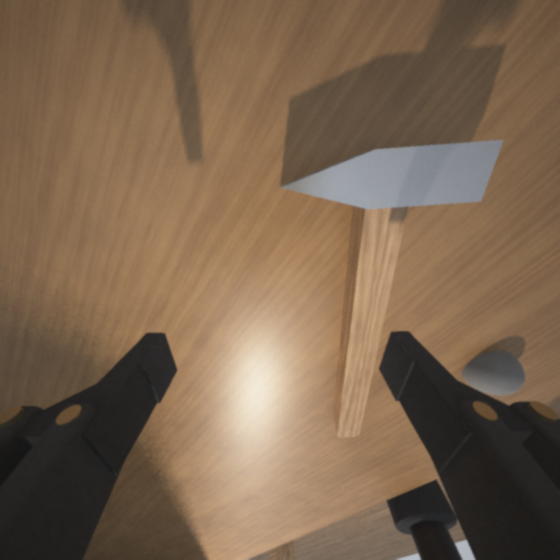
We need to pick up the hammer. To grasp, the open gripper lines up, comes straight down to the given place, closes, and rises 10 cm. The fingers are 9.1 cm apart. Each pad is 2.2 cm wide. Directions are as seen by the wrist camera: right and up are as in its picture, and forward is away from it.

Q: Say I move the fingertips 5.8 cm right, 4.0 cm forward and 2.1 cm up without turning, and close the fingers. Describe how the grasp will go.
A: It's held firmly, and lifts cleanly.

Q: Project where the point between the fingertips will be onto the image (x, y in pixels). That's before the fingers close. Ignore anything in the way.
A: [370, 294]

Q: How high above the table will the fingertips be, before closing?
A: 1.0 cm

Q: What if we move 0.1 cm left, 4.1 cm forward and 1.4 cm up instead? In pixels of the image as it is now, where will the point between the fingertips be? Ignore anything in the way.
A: [278, 306]

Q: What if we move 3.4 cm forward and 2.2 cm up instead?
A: [278, 294]
